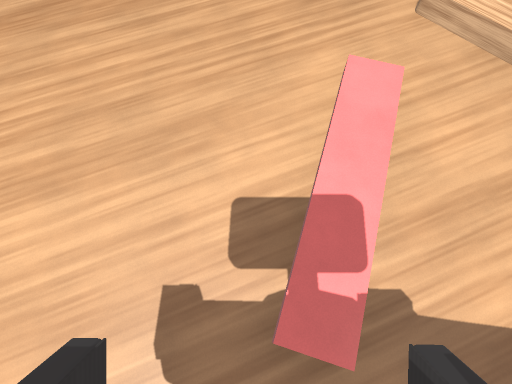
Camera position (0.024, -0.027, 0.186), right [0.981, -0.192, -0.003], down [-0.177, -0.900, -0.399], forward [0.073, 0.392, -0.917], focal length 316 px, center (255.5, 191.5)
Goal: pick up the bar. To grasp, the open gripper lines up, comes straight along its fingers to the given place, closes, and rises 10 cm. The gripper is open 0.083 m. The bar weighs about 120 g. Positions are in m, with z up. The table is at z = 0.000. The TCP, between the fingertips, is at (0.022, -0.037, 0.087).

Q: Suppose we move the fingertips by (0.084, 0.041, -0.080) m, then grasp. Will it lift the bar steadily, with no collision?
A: No.

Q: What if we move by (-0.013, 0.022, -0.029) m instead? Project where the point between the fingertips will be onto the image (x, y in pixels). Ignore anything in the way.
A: (211, 304)

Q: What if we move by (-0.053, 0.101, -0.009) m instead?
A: (85, 122)

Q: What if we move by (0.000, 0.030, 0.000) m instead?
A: (238, 261)

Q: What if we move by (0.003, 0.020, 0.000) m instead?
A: (252, 292)
